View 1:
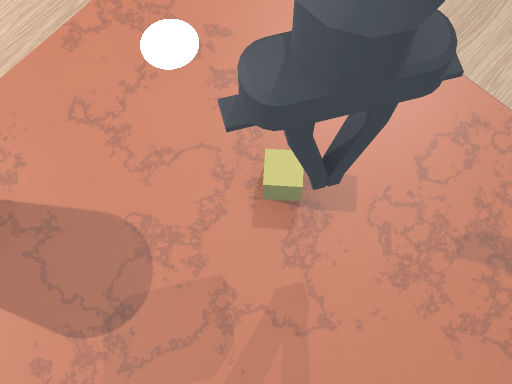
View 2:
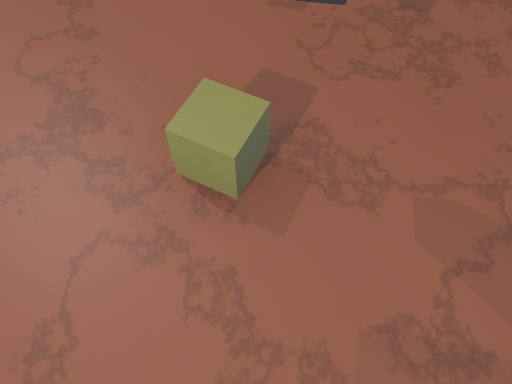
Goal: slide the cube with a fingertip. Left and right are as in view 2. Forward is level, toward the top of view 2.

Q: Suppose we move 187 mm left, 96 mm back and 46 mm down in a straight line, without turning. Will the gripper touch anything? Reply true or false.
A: false
